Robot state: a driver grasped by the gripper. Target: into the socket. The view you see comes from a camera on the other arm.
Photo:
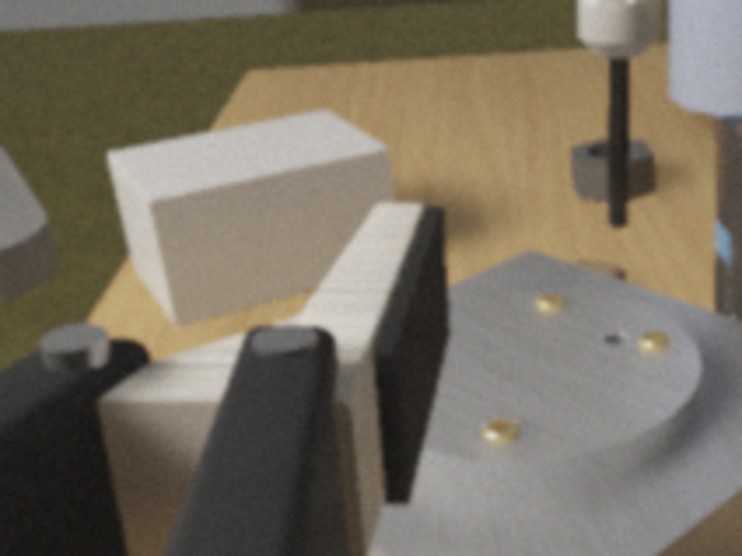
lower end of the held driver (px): [617, 225]
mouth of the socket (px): [616, 338]
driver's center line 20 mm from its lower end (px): [618, 122]
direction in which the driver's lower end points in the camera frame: [0.01, 0.91, 0.41]

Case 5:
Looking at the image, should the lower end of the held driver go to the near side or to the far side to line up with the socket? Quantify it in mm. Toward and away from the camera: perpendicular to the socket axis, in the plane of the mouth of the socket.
1.2 mm to the near side

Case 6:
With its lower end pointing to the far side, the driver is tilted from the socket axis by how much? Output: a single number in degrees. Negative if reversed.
-2
